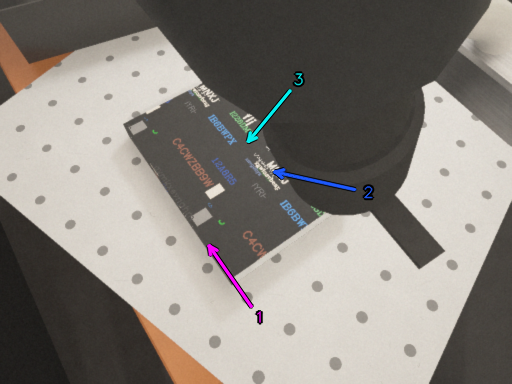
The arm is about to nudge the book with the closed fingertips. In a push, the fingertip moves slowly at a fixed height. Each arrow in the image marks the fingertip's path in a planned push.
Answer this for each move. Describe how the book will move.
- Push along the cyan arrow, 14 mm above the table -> It slides along with almost no turn.
